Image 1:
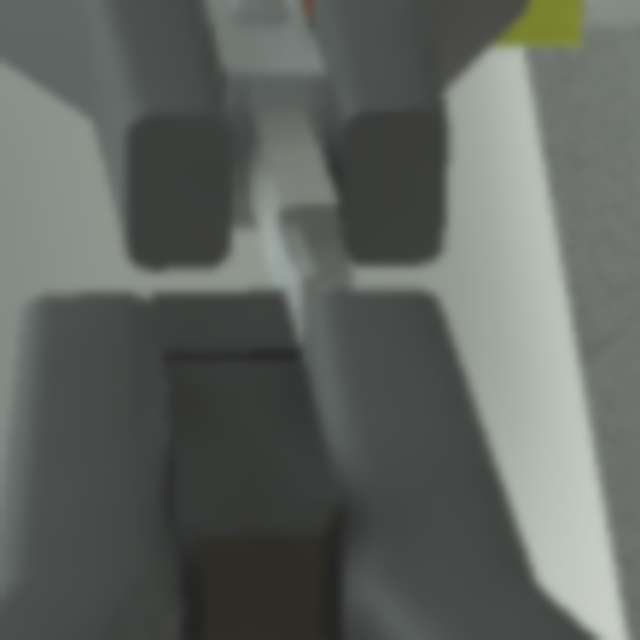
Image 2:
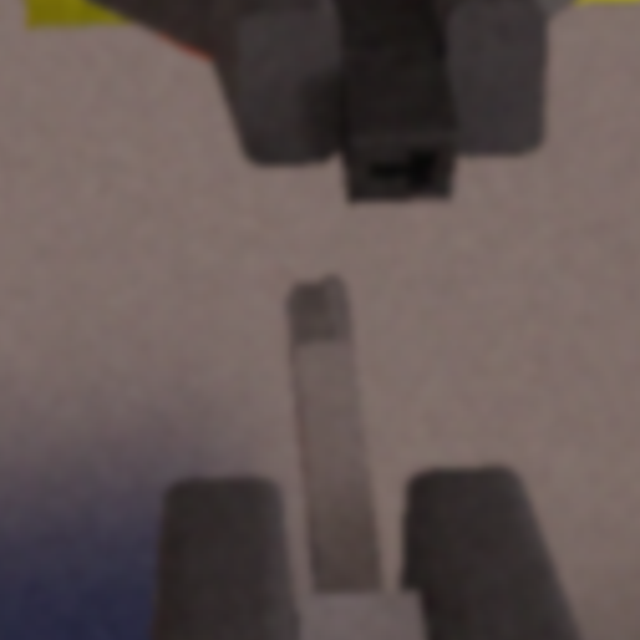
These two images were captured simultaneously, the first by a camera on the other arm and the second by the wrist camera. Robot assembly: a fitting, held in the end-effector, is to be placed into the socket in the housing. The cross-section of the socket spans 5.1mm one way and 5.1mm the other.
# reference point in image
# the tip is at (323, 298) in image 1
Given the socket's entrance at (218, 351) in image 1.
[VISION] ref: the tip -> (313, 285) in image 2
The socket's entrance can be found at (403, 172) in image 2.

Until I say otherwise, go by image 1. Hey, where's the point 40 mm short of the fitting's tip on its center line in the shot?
(255, 86)

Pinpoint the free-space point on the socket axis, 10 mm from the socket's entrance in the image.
(203, 274)

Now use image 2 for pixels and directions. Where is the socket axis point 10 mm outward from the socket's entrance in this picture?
(421, 284)

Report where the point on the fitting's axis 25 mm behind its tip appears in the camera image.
(351, 626)

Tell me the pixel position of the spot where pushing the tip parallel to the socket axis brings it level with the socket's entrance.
(302, 186)

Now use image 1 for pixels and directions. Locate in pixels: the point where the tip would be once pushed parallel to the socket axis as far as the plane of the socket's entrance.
(344, 368)

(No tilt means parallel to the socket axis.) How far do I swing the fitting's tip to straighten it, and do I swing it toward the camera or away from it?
2.5°, away from the camera

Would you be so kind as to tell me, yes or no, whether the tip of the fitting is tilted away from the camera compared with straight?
No

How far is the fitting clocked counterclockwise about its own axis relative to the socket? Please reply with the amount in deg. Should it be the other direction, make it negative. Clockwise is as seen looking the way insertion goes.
-0.3

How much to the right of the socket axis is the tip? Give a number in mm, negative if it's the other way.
+7

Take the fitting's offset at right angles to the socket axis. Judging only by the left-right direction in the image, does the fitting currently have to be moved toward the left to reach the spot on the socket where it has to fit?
Yes

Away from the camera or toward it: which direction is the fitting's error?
Away from the camera.

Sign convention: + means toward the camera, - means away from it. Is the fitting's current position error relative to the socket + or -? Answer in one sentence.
The error is -.

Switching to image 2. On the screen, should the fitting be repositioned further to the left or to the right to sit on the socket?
It should be repositioned further to the right.

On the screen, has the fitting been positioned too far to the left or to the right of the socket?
It has been positioned too far to the left.
